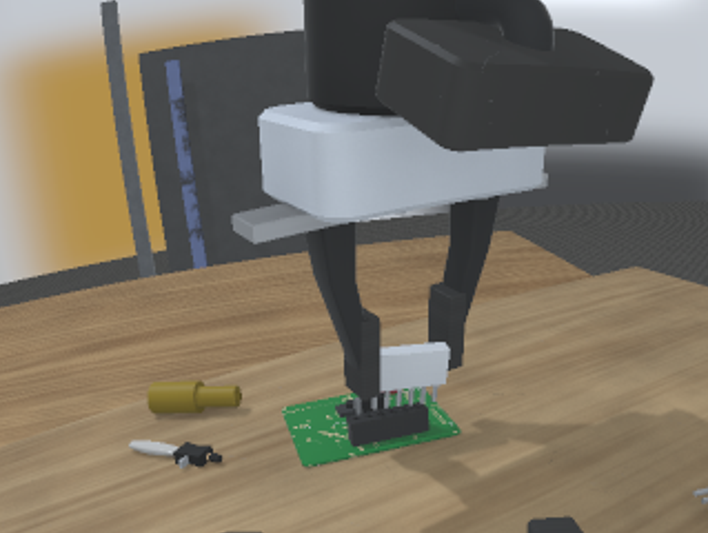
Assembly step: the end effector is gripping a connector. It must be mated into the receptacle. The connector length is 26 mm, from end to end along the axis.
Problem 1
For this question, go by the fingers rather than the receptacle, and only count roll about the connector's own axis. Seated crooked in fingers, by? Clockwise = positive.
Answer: +17.6°

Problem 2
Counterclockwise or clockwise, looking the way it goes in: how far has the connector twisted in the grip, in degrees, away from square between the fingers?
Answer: clockwise, 17.6 degrees

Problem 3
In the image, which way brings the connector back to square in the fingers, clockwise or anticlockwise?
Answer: anticlockwise

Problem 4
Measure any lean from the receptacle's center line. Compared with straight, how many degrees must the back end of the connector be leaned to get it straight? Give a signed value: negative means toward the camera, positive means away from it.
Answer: +10.3°

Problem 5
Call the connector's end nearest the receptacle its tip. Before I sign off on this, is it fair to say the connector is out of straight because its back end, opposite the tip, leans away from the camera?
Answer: No

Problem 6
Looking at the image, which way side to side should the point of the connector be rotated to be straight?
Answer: Right

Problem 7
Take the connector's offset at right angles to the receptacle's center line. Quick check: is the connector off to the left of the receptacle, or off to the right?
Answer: It's off to the right.

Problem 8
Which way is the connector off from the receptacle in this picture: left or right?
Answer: right
